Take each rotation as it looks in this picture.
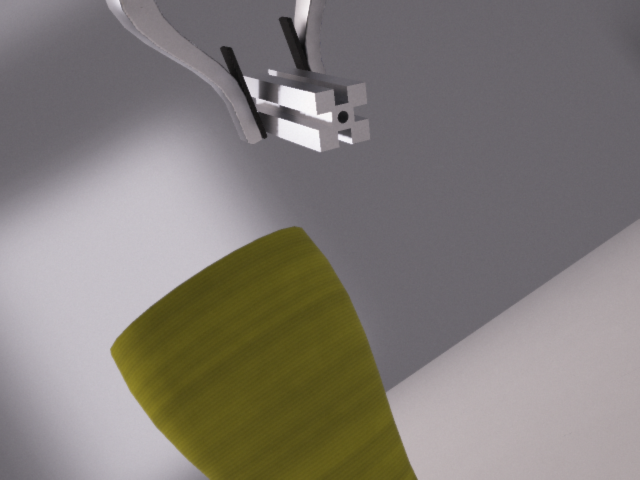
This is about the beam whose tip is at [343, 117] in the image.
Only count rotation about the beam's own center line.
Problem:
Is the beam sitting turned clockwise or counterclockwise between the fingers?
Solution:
Clockwise
